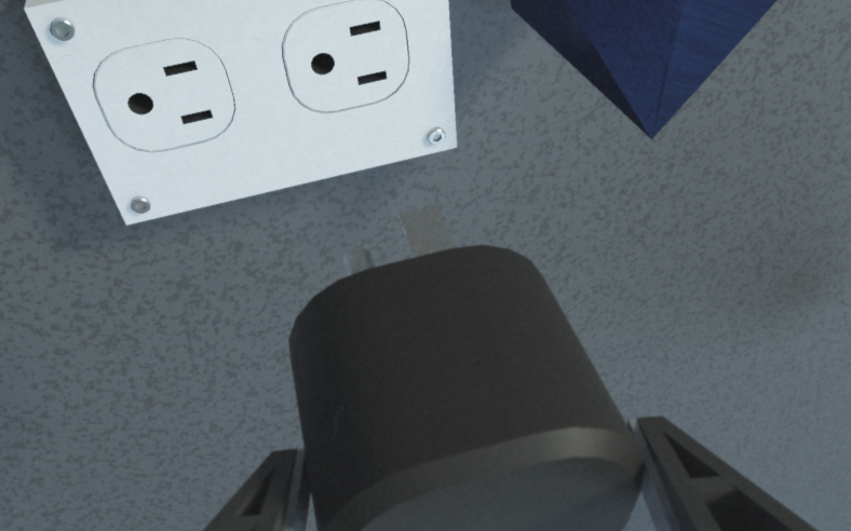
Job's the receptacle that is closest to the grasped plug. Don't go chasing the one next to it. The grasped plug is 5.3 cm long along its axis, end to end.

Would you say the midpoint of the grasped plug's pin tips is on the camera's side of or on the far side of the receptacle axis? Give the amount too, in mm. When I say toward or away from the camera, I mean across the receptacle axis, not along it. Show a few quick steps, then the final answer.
Tip at [391, 248], receptacle at [347, 58]
Gap along the axis ≈ 69.3 mm
Pushed straight in, it lands at [320, 54]
Its miss has a component of 13.6 px towards the camera
Scale that way ≈ 3.95 px/mm
Offset = 13.6 / 3.95 = 3.4 mm
=> 3.4 mm to the camera's side

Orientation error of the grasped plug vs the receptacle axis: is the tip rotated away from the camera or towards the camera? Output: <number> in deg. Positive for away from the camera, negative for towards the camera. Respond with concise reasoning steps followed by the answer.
Tip at [391, 248]
50 mm back along its center line: [484, 518]
If it were straight, that would be at [492, 524]
The difference has a component of 8.6 px towards the camera
At about 3.96 px/mm, that's 8.6 / 3.96 = 2.2 mm
Its back end leans asin(2.2 / 50) = 3° that way, so its tip points away from the camera
=> +3

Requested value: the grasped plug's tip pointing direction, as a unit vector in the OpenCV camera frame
[-0.22, -0.64, 0.74]

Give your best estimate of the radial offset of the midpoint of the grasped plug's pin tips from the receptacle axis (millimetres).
6.4
